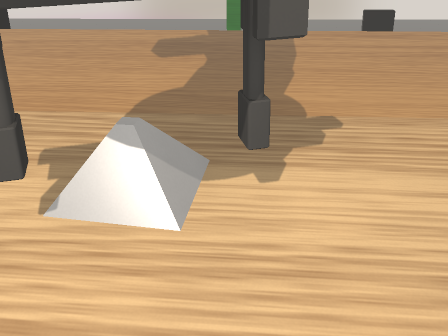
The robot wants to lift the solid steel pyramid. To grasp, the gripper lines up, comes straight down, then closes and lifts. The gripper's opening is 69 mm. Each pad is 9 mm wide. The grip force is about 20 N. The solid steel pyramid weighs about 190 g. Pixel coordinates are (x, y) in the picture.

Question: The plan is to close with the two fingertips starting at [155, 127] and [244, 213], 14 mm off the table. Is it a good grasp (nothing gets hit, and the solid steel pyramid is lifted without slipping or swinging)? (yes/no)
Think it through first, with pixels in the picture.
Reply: Way in: clear.
The fingers overlap it by 6 mm from their tips.
They meet a corner or a slope.
That's too steep for friction to hold.
Answer: no
